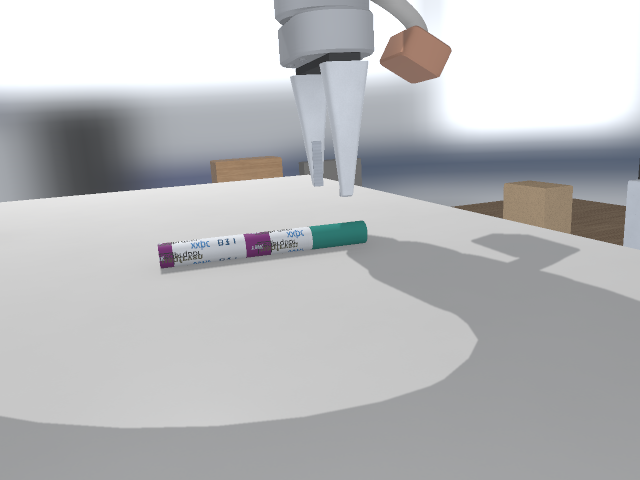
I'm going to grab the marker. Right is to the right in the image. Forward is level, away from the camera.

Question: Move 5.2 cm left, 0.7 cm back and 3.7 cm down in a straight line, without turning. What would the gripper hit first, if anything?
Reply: The marker
